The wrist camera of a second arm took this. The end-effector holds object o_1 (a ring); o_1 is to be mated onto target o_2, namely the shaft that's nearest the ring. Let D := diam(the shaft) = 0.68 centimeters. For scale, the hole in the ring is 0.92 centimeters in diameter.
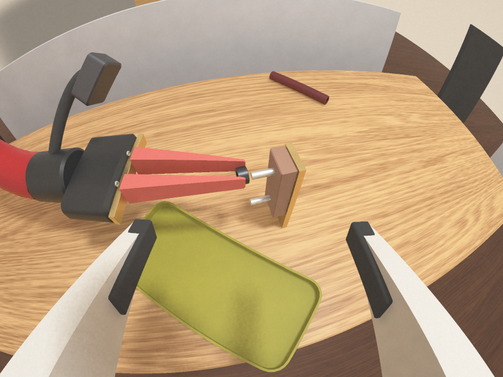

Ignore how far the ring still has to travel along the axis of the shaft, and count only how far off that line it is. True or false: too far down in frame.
False

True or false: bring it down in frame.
True

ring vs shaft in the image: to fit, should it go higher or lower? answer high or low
low
